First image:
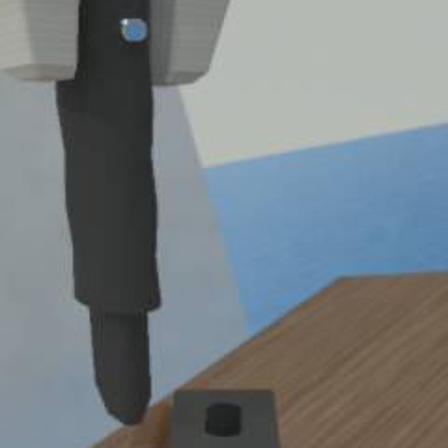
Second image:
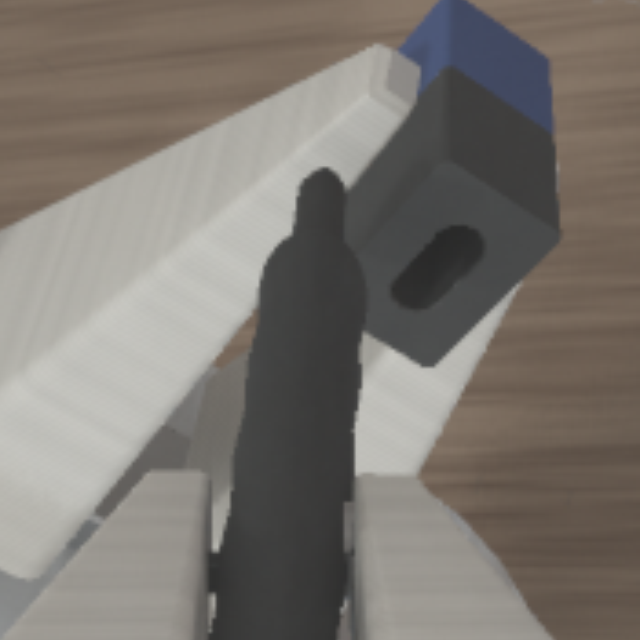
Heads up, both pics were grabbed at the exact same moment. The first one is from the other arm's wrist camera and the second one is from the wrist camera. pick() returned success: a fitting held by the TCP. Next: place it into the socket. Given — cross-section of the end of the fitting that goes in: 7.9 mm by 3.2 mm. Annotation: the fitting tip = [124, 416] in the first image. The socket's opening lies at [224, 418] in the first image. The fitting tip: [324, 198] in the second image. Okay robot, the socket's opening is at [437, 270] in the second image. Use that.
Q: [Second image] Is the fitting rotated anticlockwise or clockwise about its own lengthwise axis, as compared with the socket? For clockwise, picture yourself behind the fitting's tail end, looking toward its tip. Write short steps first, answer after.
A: Across its tip, its midline runs from [309, 198] to [339, 199]
Matched to the socket, that would run from [312, 191] to [336, 206]
So it's rolled about 34° anticlockwise
So: Anticlockwise
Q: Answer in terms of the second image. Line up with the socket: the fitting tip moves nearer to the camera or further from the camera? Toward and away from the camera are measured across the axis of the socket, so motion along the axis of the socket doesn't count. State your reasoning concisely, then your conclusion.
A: The second image: tip at [324, 198], socket at [437, 270]
The first image: tip at [124, 416], socket at [224, 418]
Let g be the gap along the axis, d the offset away from the second image's camera, and s the offset to the right in the second image
s ≈ -8.1 mm
In the second image it looks -4.7 mm out along the axis: 0.58 g + 0.81 d + 0.05 s = -4.7
In the first image it looks 0.2 mm out along the axis: 0.91 g - 0.34 d + 0.22 s = 0.2
Solving: g = 0.2 mm, d = -5.4 mm
So: Further
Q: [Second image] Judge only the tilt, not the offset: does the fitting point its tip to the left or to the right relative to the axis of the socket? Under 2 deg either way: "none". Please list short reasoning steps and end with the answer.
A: Tip at [324, 198]
30 mm back along its center line: [290, 499]
If it were straight, that would be at [290, 499]
The difference has a component of 0.0 px to the left
At about 18.08 px/mm, that's 0.0 / 18.08 = 0.0 mm
Its tail end leans asin(0.0 / 30) = 0° that way
So: none
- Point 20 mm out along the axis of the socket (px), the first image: [224, 202]
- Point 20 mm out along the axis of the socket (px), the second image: [432, 460]
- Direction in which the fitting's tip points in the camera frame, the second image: [0.09, -0.70, 0.71]
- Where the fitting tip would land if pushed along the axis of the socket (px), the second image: [324, 197]
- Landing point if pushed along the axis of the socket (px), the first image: [124, 417]
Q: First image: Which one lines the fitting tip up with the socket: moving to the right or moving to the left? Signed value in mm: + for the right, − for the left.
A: +9.7
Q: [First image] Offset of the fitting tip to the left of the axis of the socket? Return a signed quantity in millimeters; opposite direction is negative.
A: +9.7
